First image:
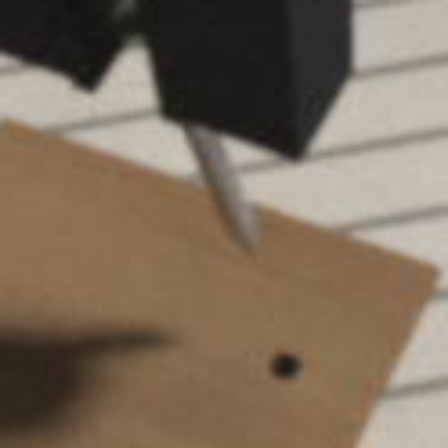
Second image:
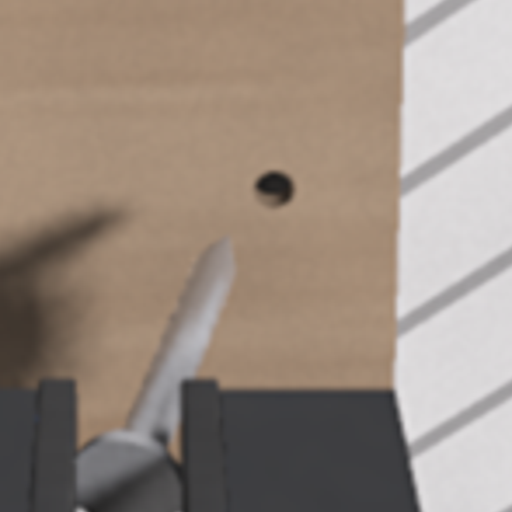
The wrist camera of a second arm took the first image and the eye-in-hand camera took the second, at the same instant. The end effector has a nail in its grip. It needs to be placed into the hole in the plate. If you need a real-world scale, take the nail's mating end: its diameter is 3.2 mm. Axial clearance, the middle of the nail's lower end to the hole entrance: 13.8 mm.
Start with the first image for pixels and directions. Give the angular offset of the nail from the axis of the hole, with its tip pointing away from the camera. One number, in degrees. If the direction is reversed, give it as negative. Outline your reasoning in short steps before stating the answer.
Tip at [252, 255]
10 mm back along its center line: [224, 188]
If it were straight, that would be at [247, 194]
The difference has a component of 9.9 px away from the camera
At about 8.32 px/mm, that's 9.9 / 8.32 = 1.2 mm
Its tail end leans asin(1.2 / 10) = 7° that way, so its tip points toward the camera
Final answer: -7
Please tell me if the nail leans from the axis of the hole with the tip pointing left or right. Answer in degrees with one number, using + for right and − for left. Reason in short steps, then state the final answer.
Tip at [252, 255]
10 mm back along its center line: [224, 188]
If it were straight, that would be at [247, 194]
The difference has a component of 22.0 px left
At about 10.42 px/mm, that's 22.0 / 10.42 = 2.1 mm
Its tail end leans asin(2.1 / 10) = 12° that way, so its tip points right
Final answer: 12
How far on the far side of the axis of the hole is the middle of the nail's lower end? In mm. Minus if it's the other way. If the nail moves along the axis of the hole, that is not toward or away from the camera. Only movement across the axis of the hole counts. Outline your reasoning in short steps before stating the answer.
The first image: tip at [252, 255], hole at [284, 365]
The second image: tip at [226, 237], hole at [274, 189]
Let g be the gap along the axis, d the offset away from the first image's camera, and s the offset to the right in the first image
s ≈ -2.5 mm
In the first image it looks 11.5 mm out along the axis: 0.51 g + 0.86 d + 0.01 s = 11.5
In the second image it looks 3.0 mm out along the axis: 0.47 g - 0.82 d - 0.32 s = 3.0
Solving: g = 13.8 mm, d = 5.2 mm
Final answer: 5.2
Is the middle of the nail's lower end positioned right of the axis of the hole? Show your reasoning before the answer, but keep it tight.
Tip at [252, 255], hole at [284, 365]
Gap along the axis ≈ 13.8 mm
Pushed straight in, it lands at [259, 328]
Its miss has a component of 22.4 px left
Scale that way ≈ 9.04 px/mm
Offset = 22.4 / 9.04 = 2.5 mm
Final answer: No
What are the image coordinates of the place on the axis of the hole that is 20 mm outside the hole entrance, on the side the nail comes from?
[278, 259]
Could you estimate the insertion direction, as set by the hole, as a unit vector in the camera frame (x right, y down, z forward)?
[0.08, 0.45, 0.89]
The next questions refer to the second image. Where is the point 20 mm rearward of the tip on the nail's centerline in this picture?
[168, 381]
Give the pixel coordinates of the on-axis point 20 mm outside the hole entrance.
[294, 315]
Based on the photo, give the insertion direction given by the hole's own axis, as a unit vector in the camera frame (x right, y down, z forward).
[-0.01, -0.38, 0.93]
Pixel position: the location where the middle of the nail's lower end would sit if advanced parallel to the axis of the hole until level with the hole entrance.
[218, 156]
